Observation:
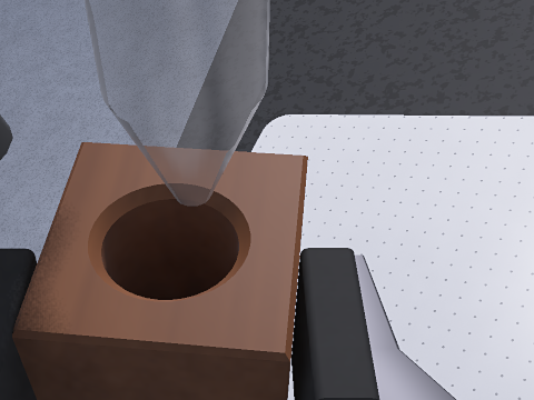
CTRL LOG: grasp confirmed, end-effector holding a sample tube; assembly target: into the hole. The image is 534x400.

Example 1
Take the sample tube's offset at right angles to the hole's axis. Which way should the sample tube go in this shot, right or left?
It should go left.
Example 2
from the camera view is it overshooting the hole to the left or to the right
to the right
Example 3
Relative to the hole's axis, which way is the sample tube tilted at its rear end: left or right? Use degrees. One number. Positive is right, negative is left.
0
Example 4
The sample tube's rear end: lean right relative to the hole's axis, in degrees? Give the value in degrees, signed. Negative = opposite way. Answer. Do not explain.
0
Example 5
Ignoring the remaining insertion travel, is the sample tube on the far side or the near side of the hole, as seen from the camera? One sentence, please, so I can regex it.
It is on the near side.
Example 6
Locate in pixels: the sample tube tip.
(193,193)
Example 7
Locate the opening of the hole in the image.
(169,238)
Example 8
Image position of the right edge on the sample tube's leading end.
(211,192)
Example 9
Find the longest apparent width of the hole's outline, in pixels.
139 px
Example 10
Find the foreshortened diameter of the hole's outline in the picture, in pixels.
100 px
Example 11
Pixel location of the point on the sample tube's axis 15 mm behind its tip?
(182,61)
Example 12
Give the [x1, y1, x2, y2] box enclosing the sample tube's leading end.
[175, 181, 211, 206]
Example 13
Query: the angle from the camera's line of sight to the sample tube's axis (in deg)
48°
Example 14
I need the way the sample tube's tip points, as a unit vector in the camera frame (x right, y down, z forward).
[0.03, 0.61, 0.79]
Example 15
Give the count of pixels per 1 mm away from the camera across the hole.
6.1
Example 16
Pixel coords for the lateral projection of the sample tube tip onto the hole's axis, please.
(159,158)
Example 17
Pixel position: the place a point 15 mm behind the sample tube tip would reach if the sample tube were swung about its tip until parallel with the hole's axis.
(183,62)
